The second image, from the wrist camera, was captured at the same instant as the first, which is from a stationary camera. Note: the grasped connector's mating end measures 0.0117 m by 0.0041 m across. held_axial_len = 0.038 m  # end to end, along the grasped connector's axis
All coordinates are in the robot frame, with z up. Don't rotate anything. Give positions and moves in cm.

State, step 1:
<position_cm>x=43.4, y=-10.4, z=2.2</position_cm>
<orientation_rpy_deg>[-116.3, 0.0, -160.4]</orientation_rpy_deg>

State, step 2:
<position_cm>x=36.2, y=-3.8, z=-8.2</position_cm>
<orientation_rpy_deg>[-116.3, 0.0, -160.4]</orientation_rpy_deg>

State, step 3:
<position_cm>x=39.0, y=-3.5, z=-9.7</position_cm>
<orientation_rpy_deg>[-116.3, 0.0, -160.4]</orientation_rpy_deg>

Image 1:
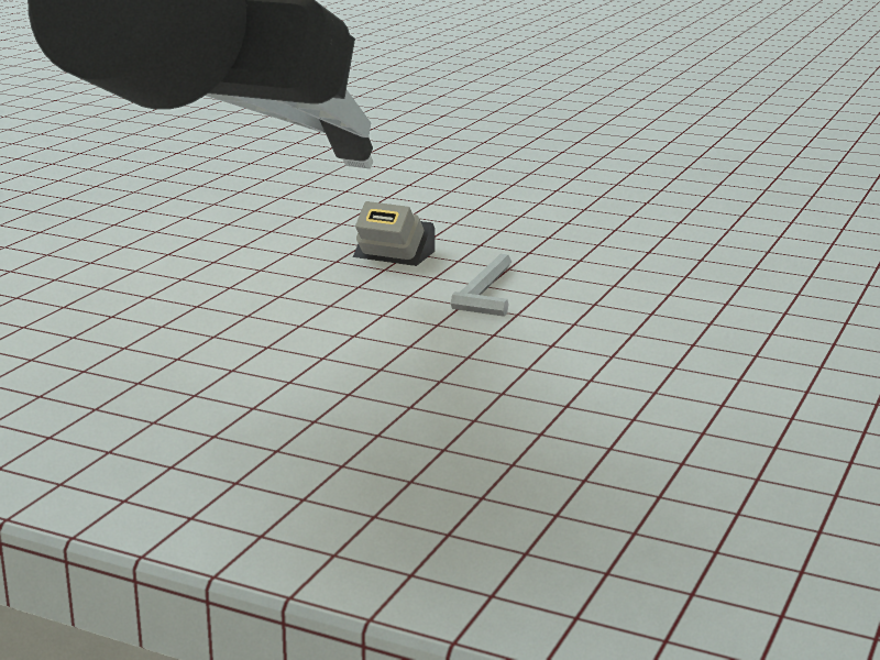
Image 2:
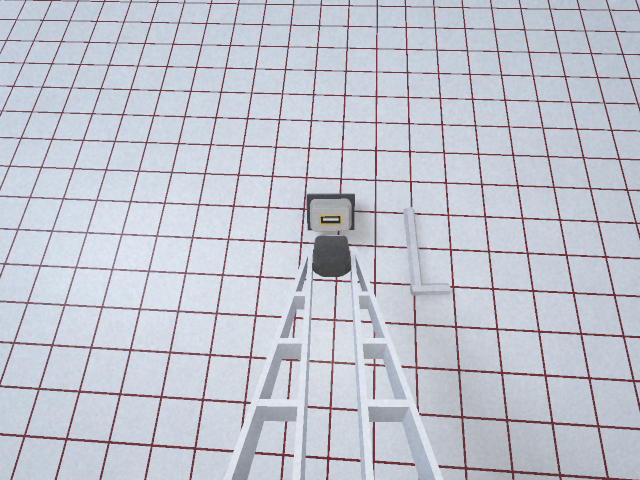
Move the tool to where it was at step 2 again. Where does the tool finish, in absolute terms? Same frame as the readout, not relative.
x=36.2, y=-3.8, z=-8.2

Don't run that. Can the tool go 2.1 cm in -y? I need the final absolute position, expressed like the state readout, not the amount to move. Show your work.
Now at x=39.0, y=-3.5, z=-9.7
Move by x=0.0, y=-2.1, z=0.0
x: 39.0 + 0.0 = 39.0
y: -3.5 - 2.1 = -5.6
z: -9.7 + 0.0 = -9.7
=> x=39.0, y=-5.6, z=-9.7
